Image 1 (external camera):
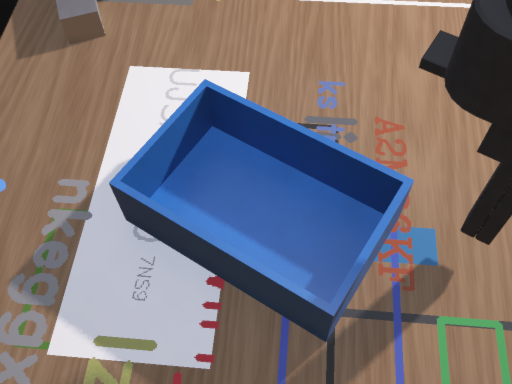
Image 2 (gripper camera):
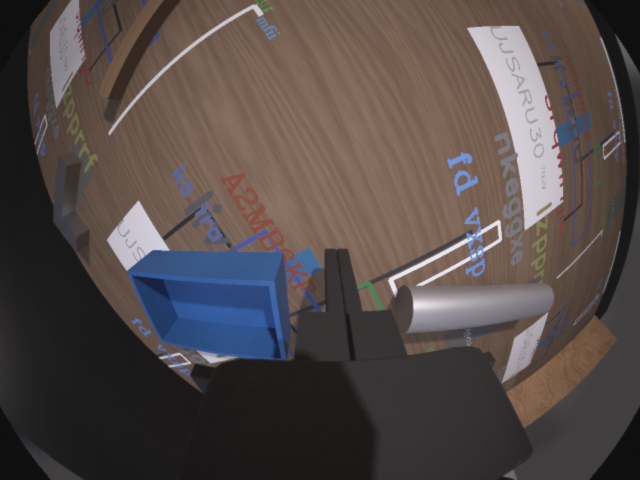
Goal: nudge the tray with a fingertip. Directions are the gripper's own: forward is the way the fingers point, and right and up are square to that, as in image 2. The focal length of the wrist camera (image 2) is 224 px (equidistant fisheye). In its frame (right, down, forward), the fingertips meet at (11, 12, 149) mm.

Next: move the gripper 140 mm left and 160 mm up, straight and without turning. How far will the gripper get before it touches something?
All the way
